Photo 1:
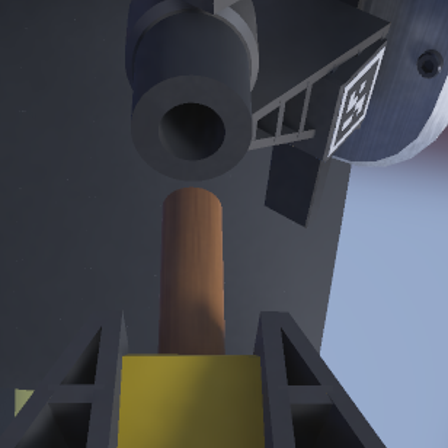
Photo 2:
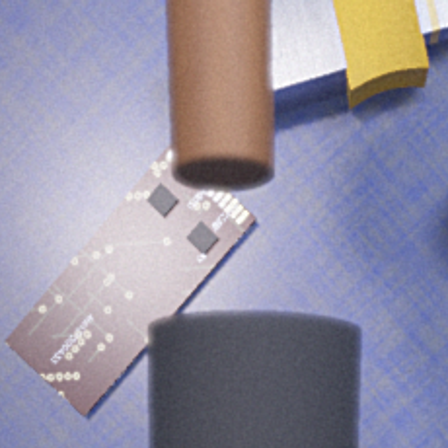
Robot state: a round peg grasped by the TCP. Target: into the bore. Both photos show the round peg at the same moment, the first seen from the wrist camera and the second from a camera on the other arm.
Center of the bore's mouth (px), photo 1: (191, 133)
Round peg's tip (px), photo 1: (191, 209)
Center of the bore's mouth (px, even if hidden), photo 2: (255, 331)
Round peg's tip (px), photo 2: (223, 174)
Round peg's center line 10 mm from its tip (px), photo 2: (219, 30)
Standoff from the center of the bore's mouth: 11 mm
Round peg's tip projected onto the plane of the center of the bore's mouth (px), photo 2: (222, 330)
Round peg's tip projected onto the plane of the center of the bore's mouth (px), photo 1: (192, 148)
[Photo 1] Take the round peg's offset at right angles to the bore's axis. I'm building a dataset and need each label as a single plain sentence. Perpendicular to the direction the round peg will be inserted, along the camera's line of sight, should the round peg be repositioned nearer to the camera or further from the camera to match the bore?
It should be repositioned nearer to the camera.
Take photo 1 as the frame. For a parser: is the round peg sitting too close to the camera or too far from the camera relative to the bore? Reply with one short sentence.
It is too far from the camera.
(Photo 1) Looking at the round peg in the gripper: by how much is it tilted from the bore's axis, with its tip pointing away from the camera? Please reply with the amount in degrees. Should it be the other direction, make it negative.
-2
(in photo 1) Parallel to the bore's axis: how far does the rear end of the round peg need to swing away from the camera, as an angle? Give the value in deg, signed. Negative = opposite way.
-2
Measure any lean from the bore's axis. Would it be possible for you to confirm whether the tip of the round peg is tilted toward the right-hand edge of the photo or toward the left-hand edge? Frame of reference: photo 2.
It is tilted toward the right-hand edge.
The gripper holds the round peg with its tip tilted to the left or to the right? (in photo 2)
The tip is tilted to the right.
